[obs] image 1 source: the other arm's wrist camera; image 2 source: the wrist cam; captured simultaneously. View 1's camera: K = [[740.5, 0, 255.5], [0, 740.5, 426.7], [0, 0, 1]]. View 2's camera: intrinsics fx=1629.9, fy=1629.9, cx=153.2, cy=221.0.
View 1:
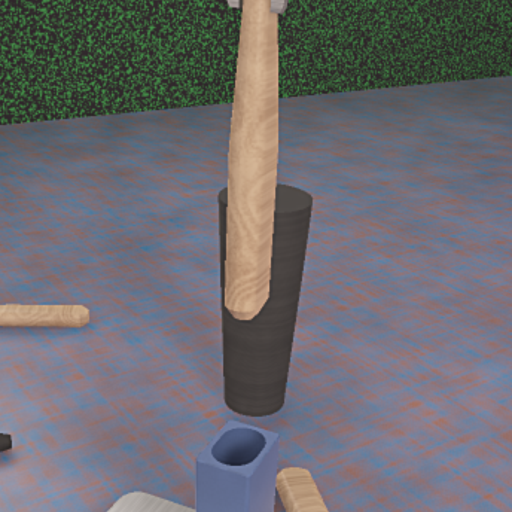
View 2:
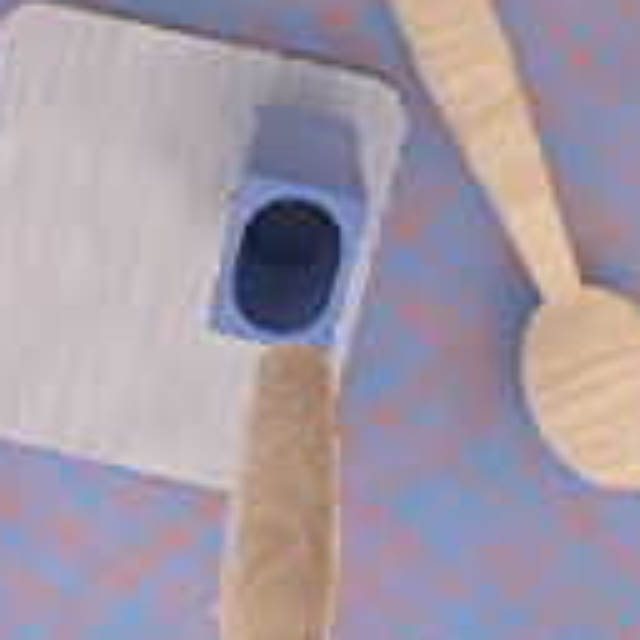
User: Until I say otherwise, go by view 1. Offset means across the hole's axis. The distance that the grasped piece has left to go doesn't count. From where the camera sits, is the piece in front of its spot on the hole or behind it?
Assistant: in front
